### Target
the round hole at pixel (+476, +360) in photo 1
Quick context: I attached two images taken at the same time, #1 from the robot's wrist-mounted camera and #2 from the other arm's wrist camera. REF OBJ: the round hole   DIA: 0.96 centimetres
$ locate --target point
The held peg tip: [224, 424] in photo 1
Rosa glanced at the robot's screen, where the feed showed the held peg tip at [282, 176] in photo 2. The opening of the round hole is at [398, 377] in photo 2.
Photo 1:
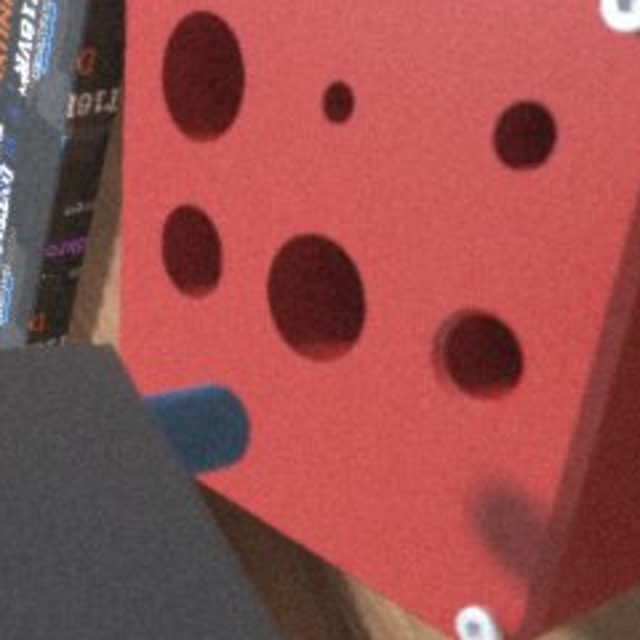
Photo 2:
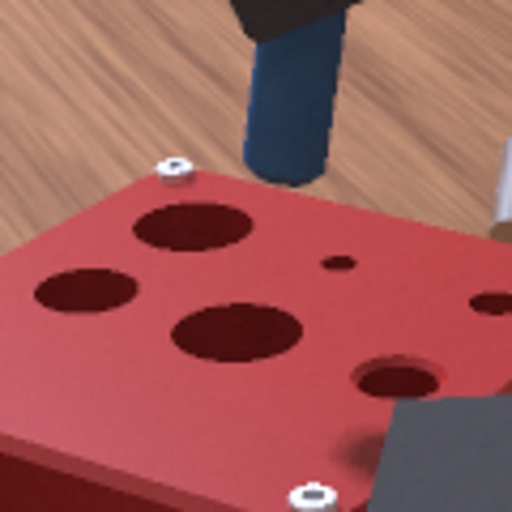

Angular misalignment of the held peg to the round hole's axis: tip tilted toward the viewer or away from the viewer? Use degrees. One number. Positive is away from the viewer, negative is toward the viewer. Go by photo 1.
9.8
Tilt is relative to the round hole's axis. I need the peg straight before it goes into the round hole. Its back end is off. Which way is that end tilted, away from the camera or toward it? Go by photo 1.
Toward the camera.
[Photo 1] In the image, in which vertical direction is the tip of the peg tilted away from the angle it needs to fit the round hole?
Down
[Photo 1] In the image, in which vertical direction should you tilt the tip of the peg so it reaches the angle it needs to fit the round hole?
Up
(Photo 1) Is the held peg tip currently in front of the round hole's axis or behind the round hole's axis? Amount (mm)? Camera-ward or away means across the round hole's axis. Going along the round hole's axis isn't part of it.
behind, 12.7 mm
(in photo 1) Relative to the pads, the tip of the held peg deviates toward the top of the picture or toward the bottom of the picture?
down
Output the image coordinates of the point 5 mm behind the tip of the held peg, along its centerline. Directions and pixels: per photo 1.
[193, 431]
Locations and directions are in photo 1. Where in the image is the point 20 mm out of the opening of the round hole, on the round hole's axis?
[341, 408]
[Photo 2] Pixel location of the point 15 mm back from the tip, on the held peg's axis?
[299, 40]
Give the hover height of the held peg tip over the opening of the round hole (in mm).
24.1 mm
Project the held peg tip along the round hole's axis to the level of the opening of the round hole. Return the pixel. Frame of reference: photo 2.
[290, 372]
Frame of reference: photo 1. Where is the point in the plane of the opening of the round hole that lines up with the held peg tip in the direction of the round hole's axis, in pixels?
[381, 370]
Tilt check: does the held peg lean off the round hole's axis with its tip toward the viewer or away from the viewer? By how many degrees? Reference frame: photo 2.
toward, 4.5°
